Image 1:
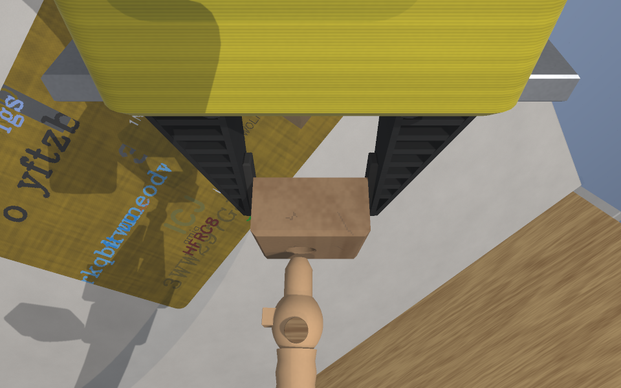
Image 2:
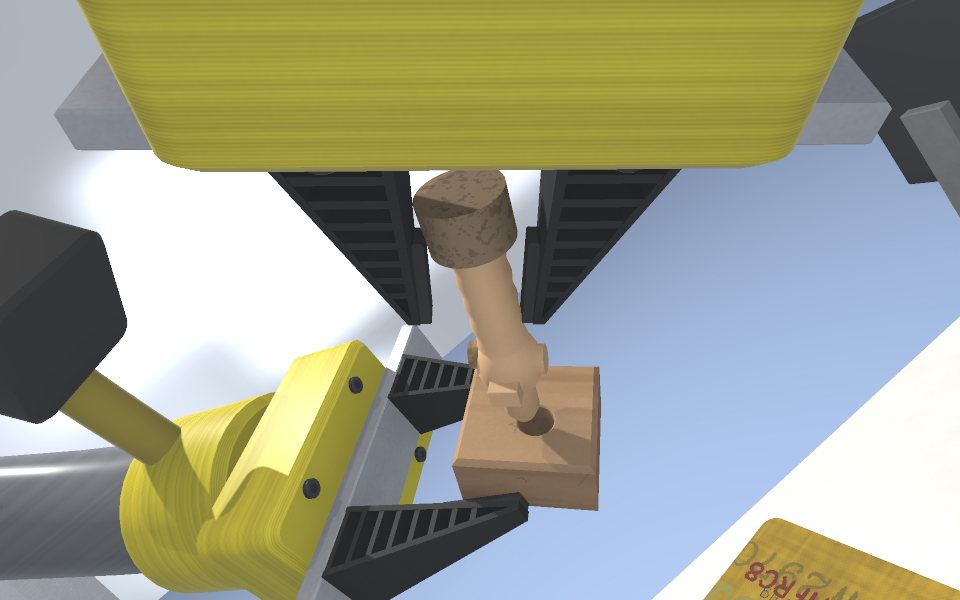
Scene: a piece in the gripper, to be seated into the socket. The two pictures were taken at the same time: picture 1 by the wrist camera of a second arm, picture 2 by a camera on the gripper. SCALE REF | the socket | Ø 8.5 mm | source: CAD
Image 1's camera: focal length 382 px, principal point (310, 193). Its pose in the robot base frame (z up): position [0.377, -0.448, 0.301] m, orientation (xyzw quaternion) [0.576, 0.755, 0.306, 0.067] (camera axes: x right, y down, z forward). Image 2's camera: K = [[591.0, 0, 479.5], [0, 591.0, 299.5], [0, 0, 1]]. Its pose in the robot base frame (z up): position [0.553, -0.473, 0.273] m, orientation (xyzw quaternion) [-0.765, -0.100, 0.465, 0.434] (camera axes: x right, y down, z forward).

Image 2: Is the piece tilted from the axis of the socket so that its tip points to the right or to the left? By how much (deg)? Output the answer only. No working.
Right, 4.3 deg
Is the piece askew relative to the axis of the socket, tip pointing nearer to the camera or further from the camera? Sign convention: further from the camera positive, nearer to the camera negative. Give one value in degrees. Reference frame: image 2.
-0.3
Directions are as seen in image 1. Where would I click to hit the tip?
(299, 259)
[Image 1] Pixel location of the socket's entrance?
(301, 250)
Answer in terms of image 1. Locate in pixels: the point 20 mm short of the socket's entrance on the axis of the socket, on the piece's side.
(300, 320)
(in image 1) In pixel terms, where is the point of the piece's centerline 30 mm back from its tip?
(296, 373)
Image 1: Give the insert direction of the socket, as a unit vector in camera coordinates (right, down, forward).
[0.00, -0.93, 0.36]
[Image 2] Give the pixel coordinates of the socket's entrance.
(535, 420)
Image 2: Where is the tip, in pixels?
(524, 413)
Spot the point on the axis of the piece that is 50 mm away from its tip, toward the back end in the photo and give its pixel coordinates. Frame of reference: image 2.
(472, 236)
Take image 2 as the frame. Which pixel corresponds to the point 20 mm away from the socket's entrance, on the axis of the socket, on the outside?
(526, 361)
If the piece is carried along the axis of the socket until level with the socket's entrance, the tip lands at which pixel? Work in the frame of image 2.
(526, 421)
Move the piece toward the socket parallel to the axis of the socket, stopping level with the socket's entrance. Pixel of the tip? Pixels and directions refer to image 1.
(299, 248)
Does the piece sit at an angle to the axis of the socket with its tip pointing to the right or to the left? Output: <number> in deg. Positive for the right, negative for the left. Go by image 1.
+0.8
